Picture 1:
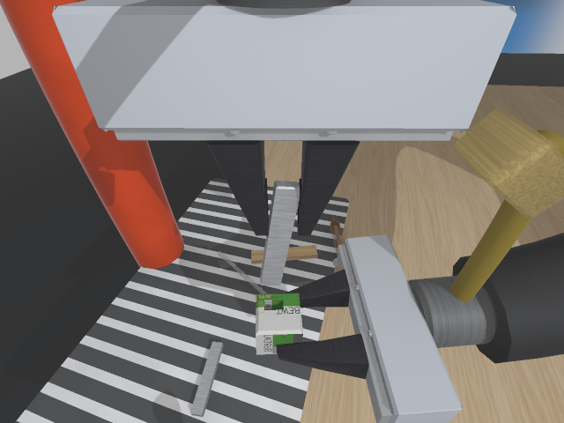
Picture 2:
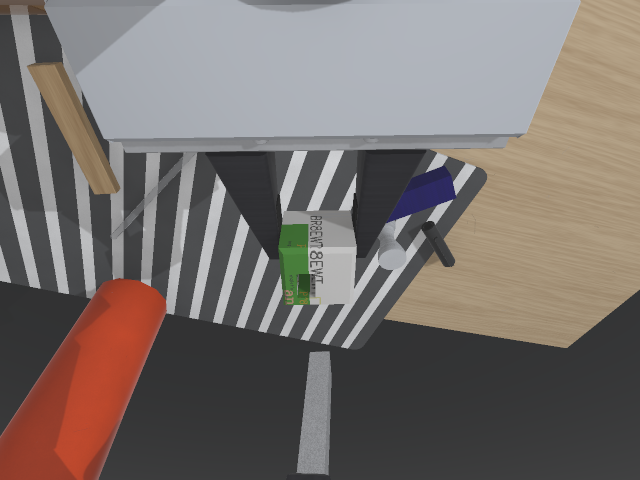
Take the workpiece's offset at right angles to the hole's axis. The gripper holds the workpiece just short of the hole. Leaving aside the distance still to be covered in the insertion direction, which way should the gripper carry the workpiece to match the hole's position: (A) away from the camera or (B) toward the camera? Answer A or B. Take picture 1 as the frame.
A
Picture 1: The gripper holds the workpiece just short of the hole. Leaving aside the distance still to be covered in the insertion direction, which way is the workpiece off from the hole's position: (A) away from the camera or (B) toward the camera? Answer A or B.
B
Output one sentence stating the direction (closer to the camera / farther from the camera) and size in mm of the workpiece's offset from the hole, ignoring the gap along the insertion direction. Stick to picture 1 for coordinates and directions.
The workpiece is 5.6 mm closer to the camera.
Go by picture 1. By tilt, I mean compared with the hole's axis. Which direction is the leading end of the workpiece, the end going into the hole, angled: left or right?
left
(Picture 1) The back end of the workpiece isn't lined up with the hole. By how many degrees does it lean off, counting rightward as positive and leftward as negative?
+6°
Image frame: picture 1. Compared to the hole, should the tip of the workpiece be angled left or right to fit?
Right.
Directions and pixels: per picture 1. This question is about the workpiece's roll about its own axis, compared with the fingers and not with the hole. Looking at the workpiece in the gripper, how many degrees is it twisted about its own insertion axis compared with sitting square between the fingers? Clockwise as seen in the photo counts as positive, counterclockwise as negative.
-7°
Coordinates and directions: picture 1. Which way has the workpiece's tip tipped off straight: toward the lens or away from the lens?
Toward the lens, by 4°.
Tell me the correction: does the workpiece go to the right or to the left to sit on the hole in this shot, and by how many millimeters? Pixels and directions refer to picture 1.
To the right, 2.8 millimeters
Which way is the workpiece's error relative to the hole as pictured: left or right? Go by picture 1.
Left
